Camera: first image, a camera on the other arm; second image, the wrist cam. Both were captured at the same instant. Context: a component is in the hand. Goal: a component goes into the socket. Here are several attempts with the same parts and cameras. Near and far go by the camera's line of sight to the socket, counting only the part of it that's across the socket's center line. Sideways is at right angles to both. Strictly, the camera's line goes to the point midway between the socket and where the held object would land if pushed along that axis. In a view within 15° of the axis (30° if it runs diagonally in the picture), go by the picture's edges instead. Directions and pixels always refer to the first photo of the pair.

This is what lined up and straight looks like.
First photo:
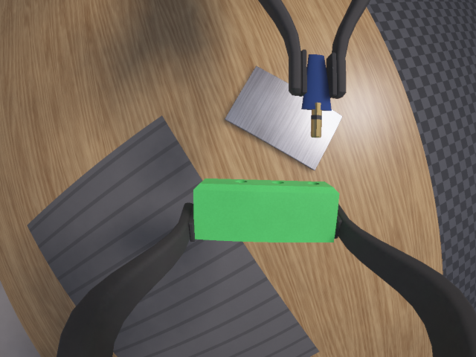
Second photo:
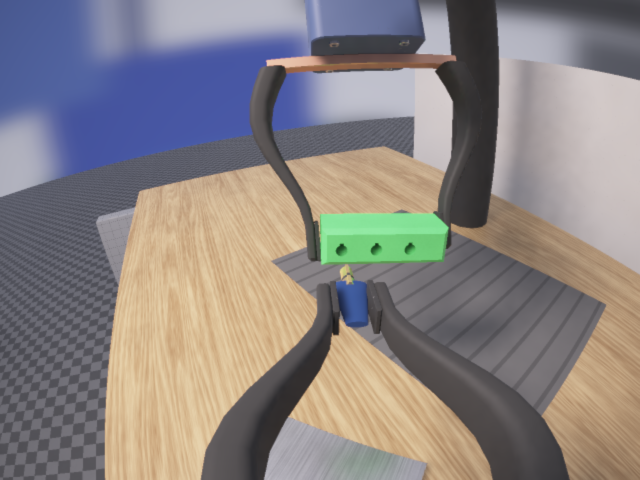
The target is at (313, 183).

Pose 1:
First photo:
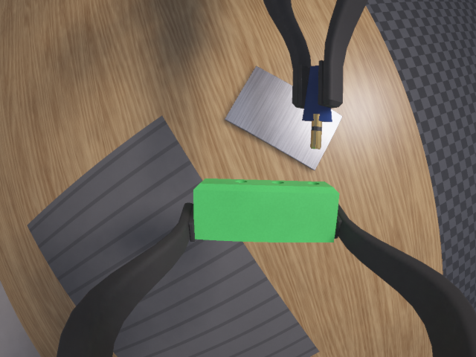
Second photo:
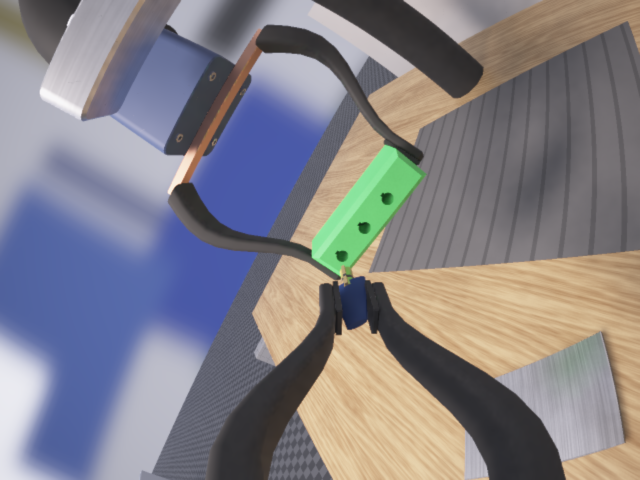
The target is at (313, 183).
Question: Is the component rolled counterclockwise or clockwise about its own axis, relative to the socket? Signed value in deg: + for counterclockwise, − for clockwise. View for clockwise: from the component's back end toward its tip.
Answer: -24

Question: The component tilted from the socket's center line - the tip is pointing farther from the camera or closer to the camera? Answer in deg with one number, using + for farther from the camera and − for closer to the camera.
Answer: -2
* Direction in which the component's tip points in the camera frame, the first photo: [-0.05, 0.99, 0.14]

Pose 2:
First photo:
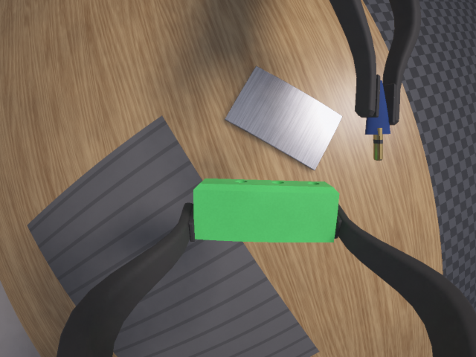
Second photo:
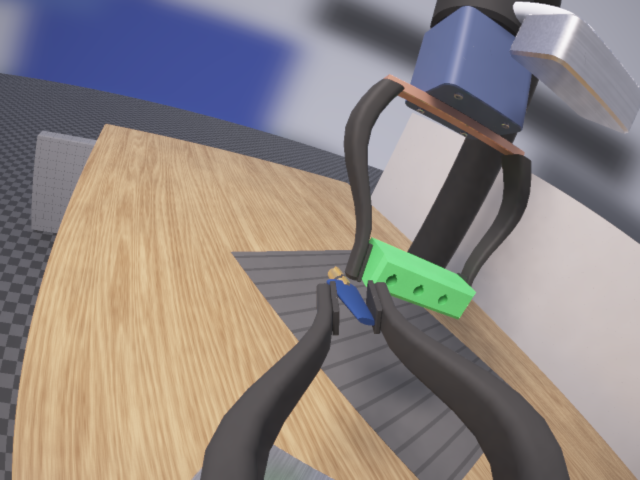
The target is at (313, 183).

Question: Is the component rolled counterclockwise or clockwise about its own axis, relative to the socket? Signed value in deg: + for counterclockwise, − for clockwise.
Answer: -1

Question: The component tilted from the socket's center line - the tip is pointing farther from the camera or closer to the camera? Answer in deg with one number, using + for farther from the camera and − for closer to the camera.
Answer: +6
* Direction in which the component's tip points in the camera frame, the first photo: [0.08, 0.97, 0.22]
